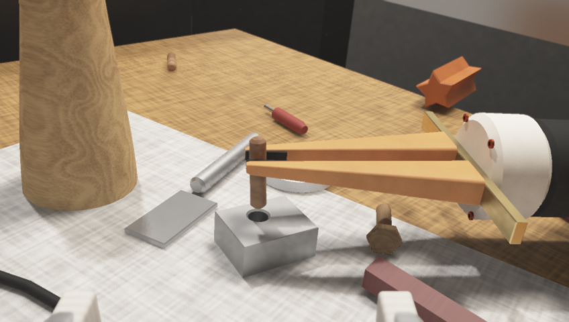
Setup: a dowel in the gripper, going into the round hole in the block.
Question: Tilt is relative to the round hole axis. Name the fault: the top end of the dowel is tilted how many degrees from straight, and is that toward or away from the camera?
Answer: 4 degrees away from the camera
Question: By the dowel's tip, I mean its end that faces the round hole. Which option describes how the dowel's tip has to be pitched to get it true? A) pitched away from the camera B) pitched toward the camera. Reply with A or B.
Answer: A
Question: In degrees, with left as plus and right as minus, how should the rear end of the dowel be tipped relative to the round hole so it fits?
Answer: -4°
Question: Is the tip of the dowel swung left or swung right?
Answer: It's swung right.
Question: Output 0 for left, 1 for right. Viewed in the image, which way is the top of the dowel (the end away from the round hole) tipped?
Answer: 0
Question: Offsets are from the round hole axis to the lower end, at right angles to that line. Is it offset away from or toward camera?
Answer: Toward
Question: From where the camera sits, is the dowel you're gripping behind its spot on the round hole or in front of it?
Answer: In front
